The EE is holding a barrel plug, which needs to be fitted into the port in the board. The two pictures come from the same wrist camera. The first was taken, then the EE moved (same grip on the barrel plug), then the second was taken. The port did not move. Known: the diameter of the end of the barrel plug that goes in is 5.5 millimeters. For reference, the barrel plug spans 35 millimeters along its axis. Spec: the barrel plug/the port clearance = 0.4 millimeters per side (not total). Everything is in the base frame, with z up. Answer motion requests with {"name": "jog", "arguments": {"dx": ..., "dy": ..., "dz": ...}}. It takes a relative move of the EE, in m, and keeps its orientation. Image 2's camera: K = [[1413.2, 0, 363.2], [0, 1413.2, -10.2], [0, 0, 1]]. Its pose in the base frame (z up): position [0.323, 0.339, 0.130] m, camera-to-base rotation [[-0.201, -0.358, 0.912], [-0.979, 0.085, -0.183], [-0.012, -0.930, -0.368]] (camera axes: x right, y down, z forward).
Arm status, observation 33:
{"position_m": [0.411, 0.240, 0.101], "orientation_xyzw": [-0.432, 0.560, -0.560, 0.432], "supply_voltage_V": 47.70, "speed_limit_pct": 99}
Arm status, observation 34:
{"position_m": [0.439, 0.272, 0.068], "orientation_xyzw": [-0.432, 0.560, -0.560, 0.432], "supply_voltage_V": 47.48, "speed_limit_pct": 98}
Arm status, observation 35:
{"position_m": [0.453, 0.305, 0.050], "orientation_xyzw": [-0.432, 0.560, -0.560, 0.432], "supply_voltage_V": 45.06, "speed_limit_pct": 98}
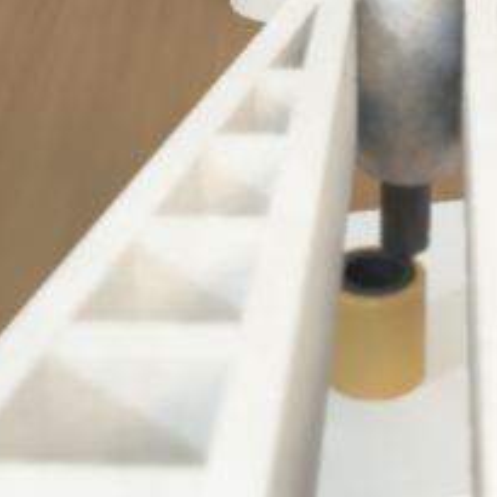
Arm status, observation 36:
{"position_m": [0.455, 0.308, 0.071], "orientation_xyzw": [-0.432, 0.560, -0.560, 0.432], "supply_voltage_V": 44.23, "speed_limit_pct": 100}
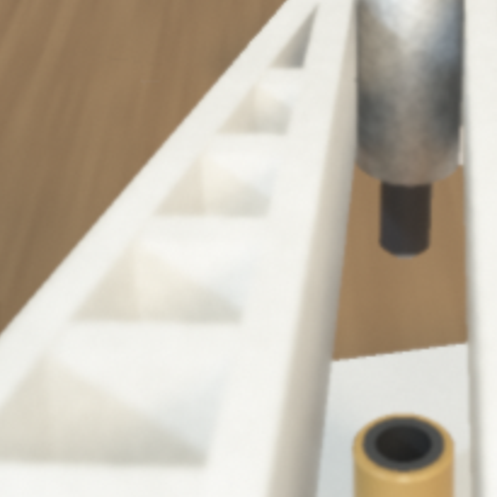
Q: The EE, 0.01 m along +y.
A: {"name": "jog", "arguments": {"dx": 0.000, "dy": 0.010, "dz": 0.000}}
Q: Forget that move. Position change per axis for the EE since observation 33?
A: [0.044, 0.068, -0.030]
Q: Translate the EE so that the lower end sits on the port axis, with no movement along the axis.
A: {"name": "jog", "arguments": {"dx": -0.005, "dy": 0.001, "dz": 0.000}}
